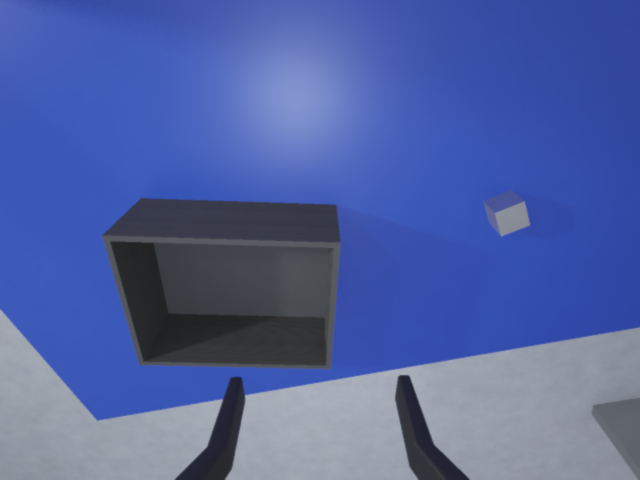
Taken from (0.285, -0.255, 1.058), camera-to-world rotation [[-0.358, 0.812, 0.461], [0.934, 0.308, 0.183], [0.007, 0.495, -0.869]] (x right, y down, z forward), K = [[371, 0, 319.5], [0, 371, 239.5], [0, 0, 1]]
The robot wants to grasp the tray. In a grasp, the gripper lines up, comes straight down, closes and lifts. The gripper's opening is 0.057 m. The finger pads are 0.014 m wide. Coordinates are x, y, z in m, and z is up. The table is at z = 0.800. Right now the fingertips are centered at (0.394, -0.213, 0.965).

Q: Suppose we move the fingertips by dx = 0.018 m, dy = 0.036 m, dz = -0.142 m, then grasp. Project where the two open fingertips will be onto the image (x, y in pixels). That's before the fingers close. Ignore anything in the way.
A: (317, 254) and (393, 254)

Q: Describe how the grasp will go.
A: It's held firmly, and lifts cleanly.
